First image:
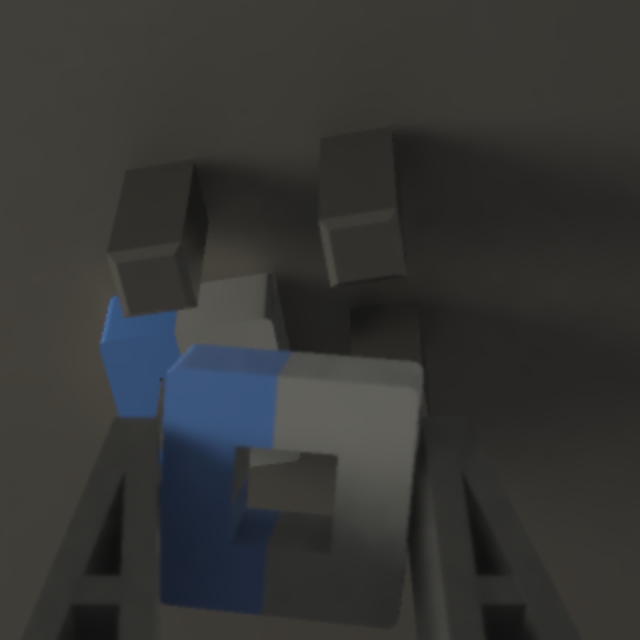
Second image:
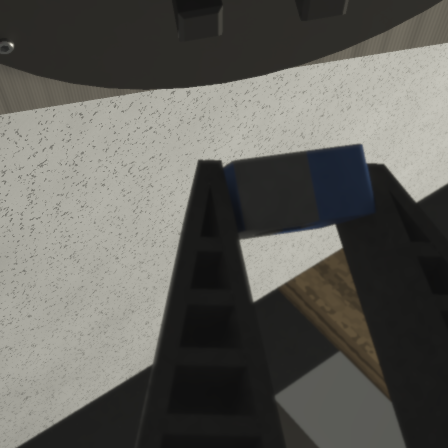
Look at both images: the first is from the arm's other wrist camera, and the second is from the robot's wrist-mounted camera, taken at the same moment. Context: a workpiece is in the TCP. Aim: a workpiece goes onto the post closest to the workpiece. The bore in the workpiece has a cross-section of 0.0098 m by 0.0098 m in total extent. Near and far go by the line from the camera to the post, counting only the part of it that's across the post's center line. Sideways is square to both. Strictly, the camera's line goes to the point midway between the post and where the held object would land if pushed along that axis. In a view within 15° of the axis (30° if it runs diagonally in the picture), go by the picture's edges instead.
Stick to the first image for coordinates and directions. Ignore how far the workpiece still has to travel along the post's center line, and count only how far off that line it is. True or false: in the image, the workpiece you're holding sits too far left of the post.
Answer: True

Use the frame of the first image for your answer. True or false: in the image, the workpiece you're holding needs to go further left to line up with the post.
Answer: False

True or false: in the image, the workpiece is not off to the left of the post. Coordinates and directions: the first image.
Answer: False

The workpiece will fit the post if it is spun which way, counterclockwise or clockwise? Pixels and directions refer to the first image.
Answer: counterclockwise

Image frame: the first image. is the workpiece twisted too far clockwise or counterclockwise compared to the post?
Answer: clockwise

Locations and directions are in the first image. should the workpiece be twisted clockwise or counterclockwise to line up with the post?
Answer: counterclockwise

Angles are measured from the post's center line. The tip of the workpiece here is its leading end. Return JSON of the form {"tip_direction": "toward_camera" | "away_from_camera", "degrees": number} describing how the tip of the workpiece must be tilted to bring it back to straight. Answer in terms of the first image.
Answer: {"tip_direction": "toward_camera", "degrees": 22}

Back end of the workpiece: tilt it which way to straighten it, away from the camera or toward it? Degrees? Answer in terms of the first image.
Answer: Away from the camera, 22°

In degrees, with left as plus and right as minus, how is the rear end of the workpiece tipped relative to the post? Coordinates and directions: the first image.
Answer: +5°

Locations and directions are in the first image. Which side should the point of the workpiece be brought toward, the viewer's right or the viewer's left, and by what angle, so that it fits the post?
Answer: The viewer's left, 5°

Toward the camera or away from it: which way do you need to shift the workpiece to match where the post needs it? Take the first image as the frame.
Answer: Toward

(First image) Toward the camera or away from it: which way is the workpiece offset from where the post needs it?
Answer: Away
